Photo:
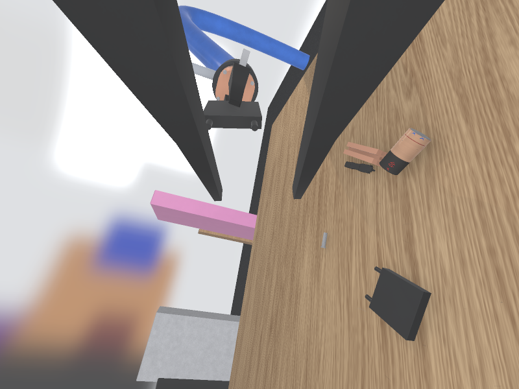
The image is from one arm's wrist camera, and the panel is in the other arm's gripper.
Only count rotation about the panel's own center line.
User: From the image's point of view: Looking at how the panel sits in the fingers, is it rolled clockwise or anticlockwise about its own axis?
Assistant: anticlockwise
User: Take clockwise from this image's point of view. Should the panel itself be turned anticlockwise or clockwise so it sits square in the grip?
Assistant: clockwise
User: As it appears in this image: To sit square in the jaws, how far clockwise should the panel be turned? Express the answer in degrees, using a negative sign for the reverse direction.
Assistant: 18
